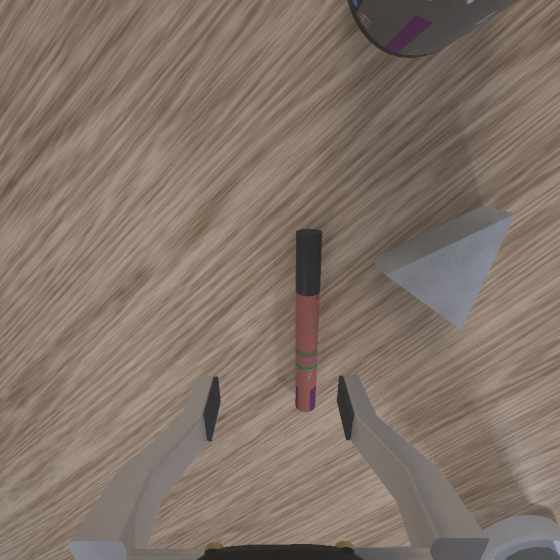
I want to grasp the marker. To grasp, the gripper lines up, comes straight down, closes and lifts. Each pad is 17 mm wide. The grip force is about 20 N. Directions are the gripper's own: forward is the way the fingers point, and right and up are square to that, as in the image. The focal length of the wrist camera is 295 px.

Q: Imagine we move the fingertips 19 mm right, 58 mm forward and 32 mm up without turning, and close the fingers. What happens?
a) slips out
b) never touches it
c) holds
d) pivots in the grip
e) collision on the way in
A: c

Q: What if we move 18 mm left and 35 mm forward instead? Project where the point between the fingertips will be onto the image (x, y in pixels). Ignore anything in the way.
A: (249, 347)

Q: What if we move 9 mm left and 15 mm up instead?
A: (260, 364)

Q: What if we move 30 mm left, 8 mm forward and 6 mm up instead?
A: (224, 369)

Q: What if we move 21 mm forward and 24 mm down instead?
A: (278, 394)

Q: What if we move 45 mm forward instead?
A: (278, 339)

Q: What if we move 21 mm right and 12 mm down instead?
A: (318, 404)

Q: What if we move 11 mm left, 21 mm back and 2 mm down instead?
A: (255, 423)

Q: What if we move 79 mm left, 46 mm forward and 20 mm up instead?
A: (155, 311)
